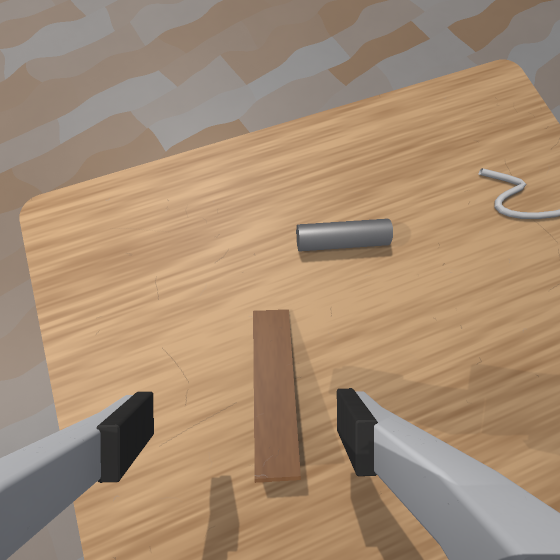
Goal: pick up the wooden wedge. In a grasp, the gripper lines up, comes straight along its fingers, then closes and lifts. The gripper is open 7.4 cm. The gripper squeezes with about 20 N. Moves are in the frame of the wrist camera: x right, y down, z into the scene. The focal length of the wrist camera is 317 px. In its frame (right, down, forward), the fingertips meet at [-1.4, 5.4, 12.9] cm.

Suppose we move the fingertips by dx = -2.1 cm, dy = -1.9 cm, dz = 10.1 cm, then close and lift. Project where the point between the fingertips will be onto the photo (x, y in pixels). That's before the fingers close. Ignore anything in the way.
[231, 327]

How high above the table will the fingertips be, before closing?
0.6 cm

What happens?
A finger hits the wooden wedge on the way in.

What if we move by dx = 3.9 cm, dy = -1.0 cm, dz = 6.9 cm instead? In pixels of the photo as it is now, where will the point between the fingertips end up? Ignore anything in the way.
[321, 350]
